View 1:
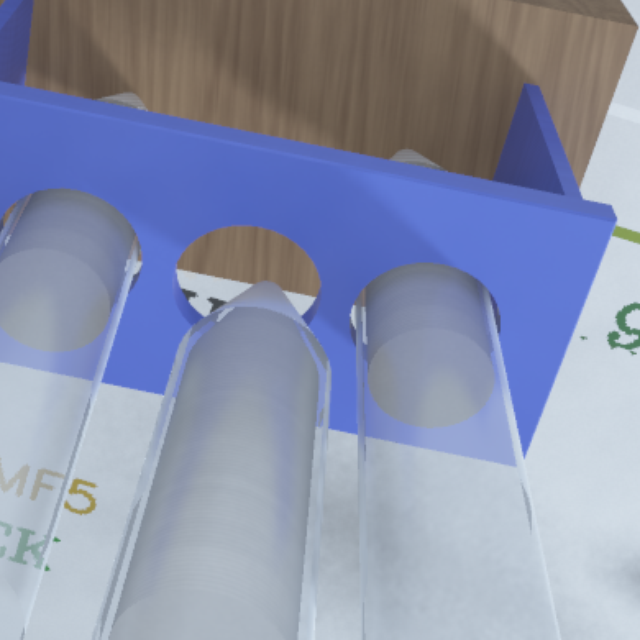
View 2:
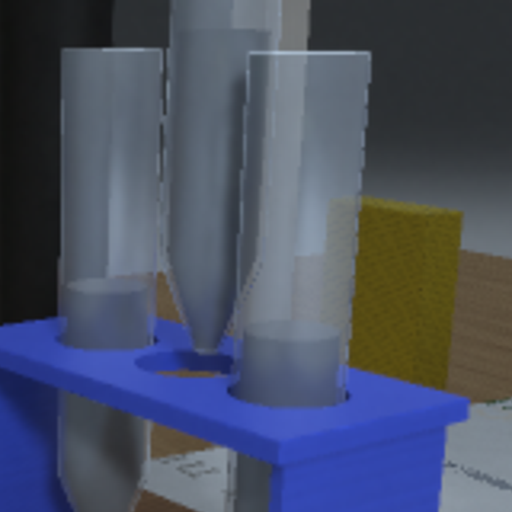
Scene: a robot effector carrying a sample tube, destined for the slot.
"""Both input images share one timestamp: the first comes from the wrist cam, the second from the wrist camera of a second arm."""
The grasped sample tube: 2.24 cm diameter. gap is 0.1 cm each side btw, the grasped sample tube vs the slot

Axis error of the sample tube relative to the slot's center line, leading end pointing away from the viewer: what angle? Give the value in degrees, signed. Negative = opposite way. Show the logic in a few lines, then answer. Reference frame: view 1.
Leading end at (266, 296)
50 mm back along its center line: (223, 535)
If it were straight, that would be at (238, 559)
The difference has a component of 20.4 px toward the viewer
At about 6.27 px/mm, that's 20.4 / 6.27 = 3.3 mm
Its back end leans asin(3.3 / 50) = 4° that way, so its leading end points away from the viewer
=> 4
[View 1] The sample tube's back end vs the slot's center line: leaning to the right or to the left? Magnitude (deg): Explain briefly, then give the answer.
Leading end at (266, 296)
50 mm back along its center line: (223, 535)
If it were straight, that would be at (238, 559)
The difference has a component of 18.3 px to the left
At about 8.67 px/mm, that's 18.3 / 8.67 = 2.1 mm
Its back end leans asin(2.1 / 50) = 2° that way, so its leading end points to the right
=> 2° left
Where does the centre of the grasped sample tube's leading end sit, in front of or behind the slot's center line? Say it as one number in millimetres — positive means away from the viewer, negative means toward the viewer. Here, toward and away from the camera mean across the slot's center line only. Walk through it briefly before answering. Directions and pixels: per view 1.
View 1: leading end at (266, 296), slot at (246, 289)
View 2: leading end at (206, 351), slot at (189, 363)
Let g be the gap along the axis, d the offset away from view 1's camera, and s the offset to the right in view 1
s ≈ 3.4 mm
In view 1 it looks 0.7 mm out along the axis: 0.6 g + 0.8 d - 0.01 s = 0.7
In view 2 it looks 2.7 mm out along the axis: 0.97 g - 0.17 d - 0.16 s = 2.7
Solving: g = 3.1 mm, d = -1.4 mm
=> -1.4
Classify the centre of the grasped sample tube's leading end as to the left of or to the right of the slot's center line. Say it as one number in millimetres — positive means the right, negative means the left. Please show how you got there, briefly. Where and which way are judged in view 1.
Leading end at (266, 296), slot at (246, 289)
Gap along the axis ≈ 3.1 mm
Pushed straight in, it lands at (267, 284)
Its miss has a component of 20.8 px to the right
Scale that way ≈ 6.18 px/mm
Offset = 20.8 / 6.18 = 3.4 mm
=> 3.4
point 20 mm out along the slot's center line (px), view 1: (235, 372)
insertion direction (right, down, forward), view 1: [0.08, -0.40, 0.91]
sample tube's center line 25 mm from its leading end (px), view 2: (212, 235)
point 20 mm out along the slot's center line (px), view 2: (193, 273)
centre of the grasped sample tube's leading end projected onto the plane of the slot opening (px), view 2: (205, 365)
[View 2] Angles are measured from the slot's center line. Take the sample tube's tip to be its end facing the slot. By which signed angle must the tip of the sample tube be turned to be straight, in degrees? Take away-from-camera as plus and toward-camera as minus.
+4°
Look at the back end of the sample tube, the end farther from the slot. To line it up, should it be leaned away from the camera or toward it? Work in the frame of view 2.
Toward it
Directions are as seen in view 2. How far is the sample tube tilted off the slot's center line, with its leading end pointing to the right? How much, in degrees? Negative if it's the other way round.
-1
